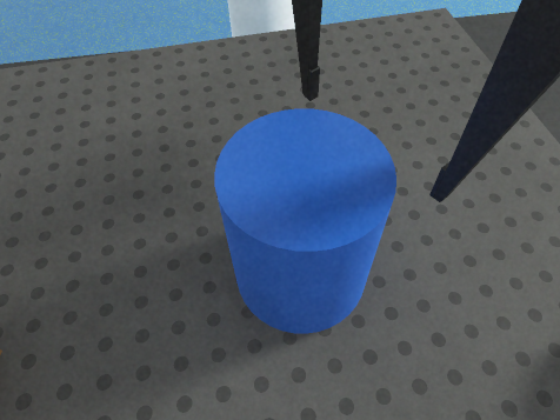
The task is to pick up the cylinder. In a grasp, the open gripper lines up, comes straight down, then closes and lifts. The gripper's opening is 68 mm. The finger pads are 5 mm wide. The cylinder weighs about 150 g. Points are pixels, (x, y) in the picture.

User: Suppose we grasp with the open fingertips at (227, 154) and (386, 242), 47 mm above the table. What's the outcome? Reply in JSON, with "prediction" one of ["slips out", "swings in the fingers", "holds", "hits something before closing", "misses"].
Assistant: {"prediction": "holds"}
